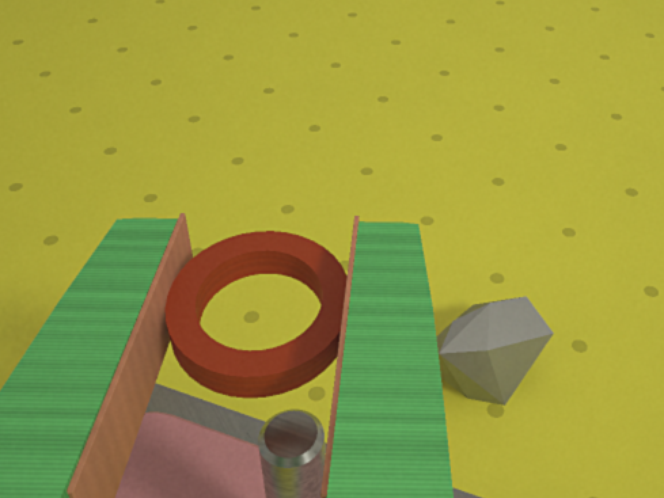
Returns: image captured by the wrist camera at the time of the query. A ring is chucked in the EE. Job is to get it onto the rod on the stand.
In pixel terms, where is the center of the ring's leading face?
(262, 320)
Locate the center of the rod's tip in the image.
(290, 433)
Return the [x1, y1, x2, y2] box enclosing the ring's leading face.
[170, 254, 350, 399]
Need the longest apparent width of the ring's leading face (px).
181
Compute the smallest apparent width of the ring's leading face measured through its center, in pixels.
143
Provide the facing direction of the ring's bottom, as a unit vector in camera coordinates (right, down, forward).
[-0.06, 0.78, 0.63]
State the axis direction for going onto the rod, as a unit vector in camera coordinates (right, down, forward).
[-0.03, 0.82, 0.58]
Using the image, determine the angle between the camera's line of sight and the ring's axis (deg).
38
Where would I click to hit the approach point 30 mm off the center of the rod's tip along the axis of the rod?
(273, 268)
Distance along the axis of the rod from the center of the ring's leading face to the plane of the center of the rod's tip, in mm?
17.1 mm
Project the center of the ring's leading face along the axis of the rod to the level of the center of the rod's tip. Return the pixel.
(272, 407)
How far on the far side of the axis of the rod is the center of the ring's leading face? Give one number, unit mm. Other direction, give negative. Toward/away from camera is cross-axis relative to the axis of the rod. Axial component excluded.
4.4
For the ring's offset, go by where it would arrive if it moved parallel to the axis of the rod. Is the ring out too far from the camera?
Yes
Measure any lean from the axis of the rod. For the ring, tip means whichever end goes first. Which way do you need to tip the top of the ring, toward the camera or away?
away
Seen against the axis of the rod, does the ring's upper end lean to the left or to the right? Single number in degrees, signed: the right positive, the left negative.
0
